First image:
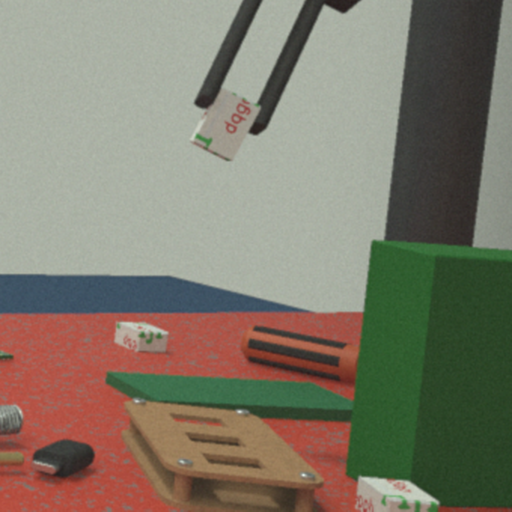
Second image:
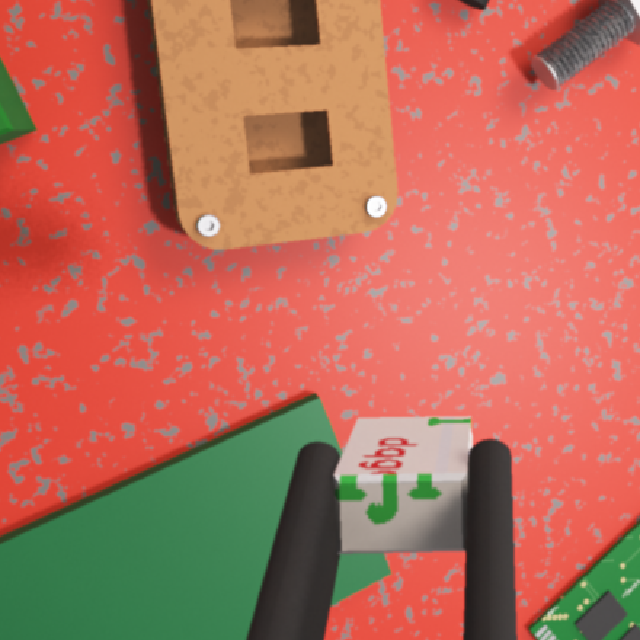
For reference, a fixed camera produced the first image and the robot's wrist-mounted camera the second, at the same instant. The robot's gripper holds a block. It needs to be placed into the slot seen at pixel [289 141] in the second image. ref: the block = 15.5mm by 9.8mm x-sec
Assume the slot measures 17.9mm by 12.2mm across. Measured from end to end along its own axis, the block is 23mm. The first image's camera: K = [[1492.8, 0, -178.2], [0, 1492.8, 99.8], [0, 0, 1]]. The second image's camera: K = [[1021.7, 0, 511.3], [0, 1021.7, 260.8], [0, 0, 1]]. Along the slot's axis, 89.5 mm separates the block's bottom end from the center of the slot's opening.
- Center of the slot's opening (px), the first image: [198, 420]
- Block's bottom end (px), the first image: [210, 152]
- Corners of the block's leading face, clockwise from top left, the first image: [190, 142], [194, 143], [229, 161], [225, 160]
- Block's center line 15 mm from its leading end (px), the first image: [229, 115]
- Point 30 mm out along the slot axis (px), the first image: [207, 332]
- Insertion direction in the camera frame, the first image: [-0.10, 0.99, 0.03]
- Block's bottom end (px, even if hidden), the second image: [416, 449]
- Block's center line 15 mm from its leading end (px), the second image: [406, 490]
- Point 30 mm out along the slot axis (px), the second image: [318, 143]
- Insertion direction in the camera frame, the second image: [-0.38, -0.12, 0.92]
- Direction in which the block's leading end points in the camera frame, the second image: [-0.02, -0.16, 0.99]
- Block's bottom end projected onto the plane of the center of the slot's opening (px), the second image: [294, 332]
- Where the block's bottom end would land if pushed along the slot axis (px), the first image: [183, 393]
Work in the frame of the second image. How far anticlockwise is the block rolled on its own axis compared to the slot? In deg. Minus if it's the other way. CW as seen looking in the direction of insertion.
-4
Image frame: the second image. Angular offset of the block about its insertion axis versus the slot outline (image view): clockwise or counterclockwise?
clockwise
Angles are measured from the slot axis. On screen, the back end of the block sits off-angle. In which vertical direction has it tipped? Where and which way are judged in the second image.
Down
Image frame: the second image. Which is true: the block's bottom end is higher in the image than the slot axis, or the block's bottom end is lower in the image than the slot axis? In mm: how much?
41.6 mm lower
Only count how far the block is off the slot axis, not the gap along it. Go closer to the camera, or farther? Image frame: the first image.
Closer.
